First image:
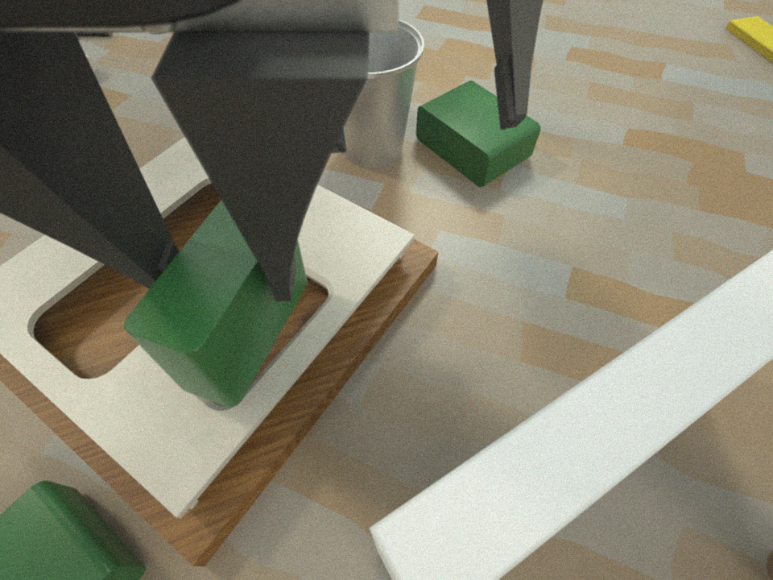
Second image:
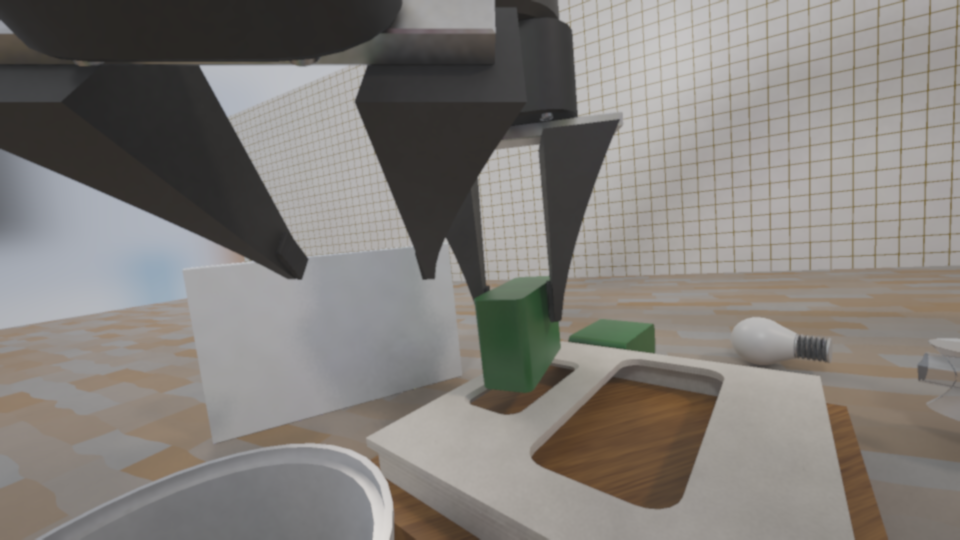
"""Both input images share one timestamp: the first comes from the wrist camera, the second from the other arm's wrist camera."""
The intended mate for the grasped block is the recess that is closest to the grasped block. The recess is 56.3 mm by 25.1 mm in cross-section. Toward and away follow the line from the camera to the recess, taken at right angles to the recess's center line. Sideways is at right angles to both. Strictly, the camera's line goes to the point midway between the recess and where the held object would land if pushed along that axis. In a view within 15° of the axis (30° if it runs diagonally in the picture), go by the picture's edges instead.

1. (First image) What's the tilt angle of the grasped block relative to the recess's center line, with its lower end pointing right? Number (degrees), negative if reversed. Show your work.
Lower end at (248, 328)
30 mm back along its center line: (223, 276)
If it were straight, that would be at (220, 278)
The difference has a component of 3.1 px right
At about 3.7 px/mm, that's 3.1 / 3.7 = 0.8 mm
Its rear end leans asin(0.8 / 30) = 2° that way, so its lower end points left
=> -2
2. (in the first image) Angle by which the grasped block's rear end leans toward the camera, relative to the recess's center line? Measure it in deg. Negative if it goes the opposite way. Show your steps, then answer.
Lower end at (248, 328)
30 mm back along its center line: (223, 276)
If it were straight, that would be at (220, 278)
The difference has a component of 1.2 px away from the camera
At about 2.77 px/mm, that's 1.2 / 2.77 = 0.4 mm
Its rear end leans asin(0.4 / 30) = 1° that way, so its lower end points toward the camera
=> -1
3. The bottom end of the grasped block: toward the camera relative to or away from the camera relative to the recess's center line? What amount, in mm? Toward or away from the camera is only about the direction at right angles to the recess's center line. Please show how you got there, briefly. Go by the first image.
The first image: lower end at (248, 328), recess at (257, 326)
The second image: lower end at (526, 364), recess at (525, 380)
Let g be the gap along the axis, d the offset away from the first image's camera, and s the offset to the right in the first image
s ≈ -2.8 mm
In the first image it looks 0.8 mm out along the axis: 0.53 g + 0.85 d + 0.01 s = 0.8
In the second image it looks 6.9 mm out along the axis: 0.92 g - 0.34 d - 0.21 s = 6.9
Solving: g = 5.9 mm, d = -2.7 mm
=> 2.7 mm toward
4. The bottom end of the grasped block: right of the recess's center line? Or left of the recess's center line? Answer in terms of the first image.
left
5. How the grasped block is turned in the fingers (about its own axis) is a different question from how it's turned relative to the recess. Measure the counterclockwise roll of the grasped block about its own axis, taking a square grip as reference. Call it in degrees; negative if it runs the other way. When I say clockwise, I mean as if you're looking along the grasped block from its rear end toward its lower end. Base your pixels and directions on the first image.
-20
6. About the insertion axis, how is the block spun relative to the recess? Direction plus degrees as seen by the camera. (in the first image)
CCW 15°
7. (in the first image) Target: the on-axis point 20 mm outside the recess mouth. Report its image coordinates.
(241, 297)
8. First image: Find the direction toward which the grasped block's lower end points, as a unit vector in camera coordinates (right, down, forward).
[-0.02, 0.57, 0.82]
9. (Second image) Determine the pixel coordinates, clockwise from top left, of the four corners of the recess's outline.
(463, 399), (535, 356), (578, 364), (512, 414)
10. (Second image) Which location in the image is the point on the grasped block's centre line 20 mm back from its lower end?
(522, 323)
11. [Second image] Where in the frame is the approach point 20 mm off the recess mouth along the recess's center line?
(522, 338)
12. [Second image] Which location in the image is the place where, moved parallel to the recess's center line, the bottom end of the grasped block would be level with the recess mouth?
(527, 377)
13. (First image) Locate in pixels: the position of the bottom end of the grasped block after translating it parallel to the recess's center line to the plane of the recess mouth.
(253, 336)
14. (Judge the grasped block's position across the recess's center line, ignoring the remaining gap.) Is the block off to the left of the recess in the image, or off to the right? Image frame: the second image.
It's off to the right.
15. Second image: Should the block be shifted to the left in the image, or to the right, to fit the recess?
It should be shifted to the left.
